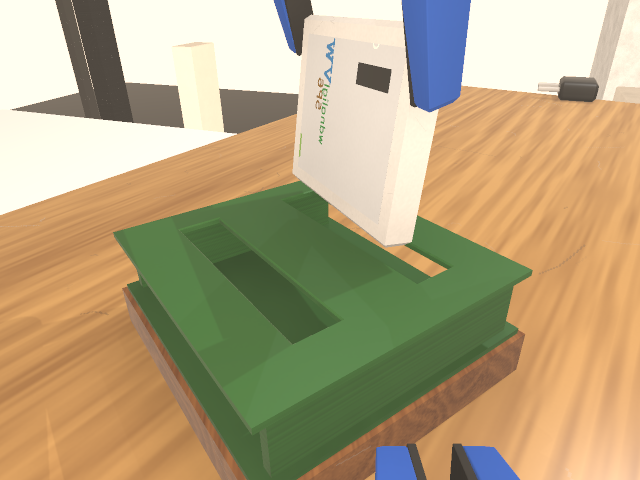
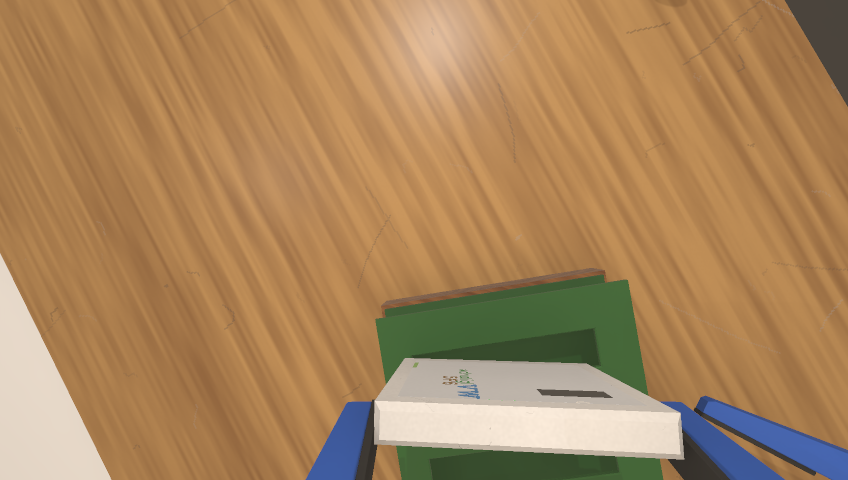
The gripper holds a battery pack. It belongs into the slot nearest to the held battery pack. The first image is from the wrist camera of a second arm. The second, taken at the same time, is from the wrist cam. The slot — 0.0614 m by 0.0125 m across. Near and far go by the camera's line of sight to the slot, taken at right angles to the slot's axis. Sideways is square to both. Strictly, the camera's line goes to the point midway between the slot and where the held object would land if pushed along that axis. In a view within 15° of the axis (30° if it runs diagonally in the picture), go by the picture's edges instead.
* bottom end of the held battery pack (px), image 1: (342, 206)
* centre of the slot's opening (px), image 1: (355, 228)
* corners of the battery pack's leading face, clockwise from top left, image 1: (297, 178), (311, 177), (402, 245), (385, 247)
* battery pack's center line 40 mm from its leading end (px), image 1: (360, 61)
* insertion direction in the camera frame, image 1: [0.02, 0.87, 0.49]
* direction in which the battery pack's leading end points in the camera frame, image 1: [-0.10, 0.90, 0.42]
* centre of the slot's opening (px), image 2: (505, 361)
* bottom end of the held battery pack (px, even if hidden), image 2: (493, 372)
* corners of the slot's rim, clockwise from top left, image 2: (411, 356), (594, 328), (601, 366), (417, 392)
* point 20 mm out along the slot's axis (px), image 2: (516, 384)
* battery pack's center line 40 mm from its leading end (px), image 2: (515, 414)
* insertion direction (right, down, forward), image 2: [0.06, 0.01, 1.00]
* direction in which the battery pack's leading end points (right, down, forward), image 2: [0.07, 0.14, 0.99]
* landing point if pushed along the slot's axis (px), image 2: (491, 366)
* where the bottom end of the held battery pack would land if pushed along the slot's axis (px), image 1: (342, 223)

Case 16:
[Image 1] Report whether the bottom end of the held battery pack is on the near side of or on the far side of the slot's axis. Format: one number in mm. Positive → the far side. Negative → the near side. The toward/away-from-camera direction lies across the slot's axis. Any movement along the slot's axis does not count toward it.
3

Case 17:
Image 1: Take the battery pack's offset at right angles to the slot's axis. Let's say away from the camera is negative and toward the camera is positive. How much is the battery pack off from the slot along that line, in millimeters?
-3 mm

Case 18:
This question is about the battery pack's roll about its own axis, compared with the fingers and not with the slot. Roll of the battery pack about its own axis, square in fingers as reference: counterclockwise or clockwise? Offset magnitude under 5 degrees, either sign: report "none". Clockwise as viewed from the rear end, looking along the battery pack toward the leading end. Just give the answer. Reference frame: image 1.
none

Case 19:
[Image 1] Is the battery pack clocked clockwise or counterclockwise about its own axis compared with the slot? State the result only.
clockwise

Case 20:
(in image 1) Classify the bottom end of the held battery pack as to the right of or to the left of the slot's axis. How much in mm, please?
left, 4 mm

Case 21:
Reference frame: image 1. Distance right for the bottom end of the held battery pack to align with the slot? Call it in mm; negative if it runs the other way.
4

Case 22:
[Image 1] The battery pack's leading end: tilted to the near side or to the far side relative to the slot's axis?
near side

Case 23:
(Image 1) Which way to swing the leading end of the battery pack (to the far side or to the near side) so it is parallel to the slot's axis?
far side

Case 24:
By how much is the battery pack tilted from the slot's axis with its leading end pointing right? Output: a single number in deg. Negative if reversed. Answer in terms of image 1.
-6

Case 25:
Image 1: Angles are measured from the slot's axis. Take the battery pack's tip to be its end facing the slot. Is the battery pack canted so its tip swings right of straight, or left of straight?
Left
